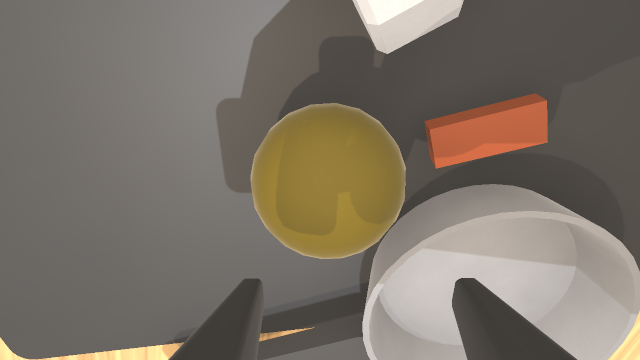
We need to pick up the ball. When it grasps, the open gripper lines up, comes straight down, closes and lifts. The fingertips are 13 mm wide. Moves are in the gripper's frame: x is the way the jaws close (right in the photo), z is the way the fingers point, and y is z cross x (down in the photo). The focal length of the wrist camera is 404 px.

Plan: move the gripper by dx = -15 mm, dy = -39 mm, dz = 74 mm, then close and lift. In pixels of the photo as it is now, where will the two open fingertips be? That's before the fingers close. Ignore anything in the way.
[245, 102] and [383, 101]

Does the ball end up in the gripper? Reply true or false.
false

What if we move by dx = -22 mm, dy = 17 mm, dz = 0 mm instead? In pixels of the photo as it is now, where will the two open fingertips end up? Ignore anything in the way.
[201, 329] and [379, 329]
